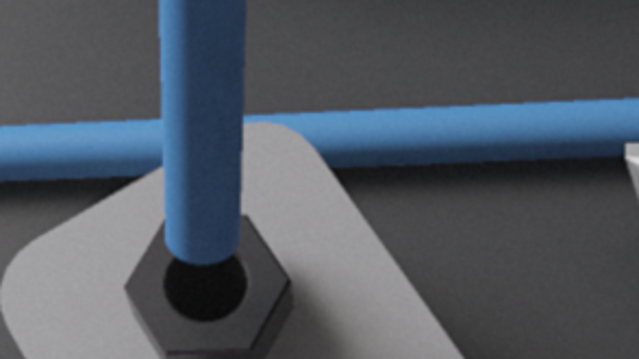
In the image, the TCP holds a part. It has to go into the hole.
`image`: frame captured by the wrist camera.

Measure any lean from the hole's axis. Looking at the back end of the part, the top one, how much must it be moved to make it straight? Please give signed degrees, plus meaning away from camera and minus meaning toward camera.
-20°
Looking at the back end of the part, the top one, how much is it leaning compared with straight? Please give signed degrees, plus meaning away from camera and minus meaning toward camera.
+20°
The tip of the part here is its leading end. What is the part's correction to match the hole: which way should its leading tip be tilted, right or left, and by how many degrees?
Right, 8 degrees
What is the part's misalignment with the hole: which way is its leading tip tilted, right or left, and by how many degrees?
Left, 8 degrees
